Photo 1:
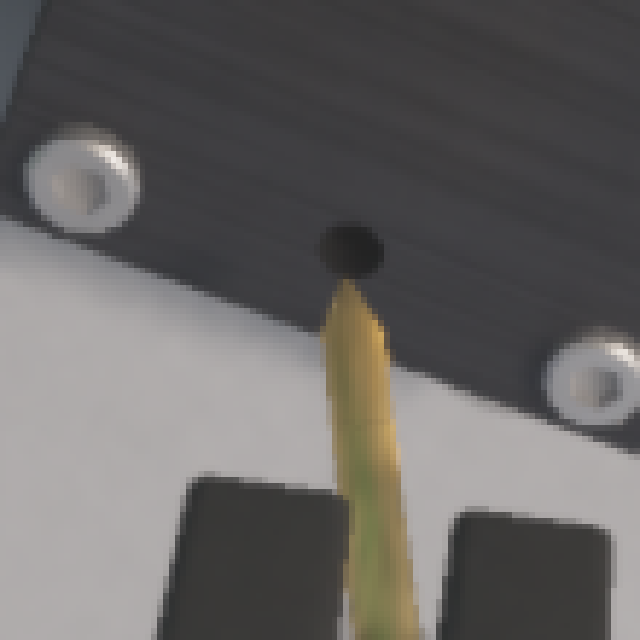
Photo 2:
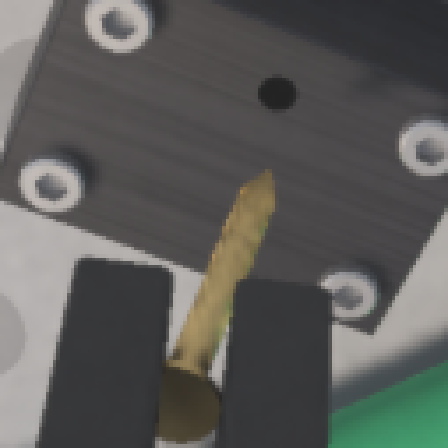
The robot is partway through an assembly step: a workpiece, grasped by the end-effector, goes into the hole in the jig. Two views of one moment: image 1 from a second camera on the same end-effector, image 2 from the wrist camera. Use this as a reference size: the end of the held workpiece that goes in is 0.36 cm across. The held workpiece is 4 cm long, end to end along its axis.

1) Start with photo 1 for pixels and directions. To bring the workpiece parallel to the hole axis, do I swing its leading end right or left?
Right

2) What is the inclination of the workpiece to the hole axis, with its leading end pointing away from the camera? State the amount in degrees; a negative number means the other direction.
-2

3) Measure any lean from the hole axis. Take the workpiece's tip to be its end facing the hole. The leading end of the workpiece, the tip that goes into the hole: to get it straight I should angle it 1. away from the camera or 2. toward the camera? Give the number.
1

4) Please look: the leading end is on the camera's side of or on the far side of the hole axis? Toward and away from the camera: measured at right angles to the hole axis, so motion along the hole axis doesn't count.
Camera's side

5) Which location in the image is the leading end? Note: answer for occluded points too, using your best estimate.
[345, 281]

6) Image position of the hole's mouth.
[351, 251]

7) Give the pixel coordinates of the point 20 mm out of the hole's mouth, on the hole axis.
[321, 440]

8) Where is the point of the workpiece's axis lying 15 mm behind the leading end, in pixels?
[364, 444]

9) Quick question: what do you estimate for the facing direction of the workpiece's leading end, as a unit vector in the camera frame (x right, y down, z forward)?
[-0.18, -0.72, 0.68]

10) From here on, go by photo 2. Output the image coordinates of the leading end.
[268, 172]

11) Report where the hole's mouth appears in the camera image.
[277, 93]

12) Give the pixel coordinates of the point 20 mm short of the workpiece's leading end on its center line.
[224, 278]

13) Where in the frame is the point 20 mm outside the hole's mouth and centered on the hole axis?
[269, 204]

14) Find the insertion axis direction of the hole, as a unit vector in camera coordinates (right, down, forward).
[-0.04, -0.66, 0.75]

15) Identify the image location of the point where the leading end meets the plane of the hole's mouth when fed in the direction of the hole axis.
[272, 124]

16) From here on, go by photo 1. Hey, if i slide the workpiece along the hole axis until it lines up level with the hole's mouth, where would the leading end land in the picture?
[358, 201]
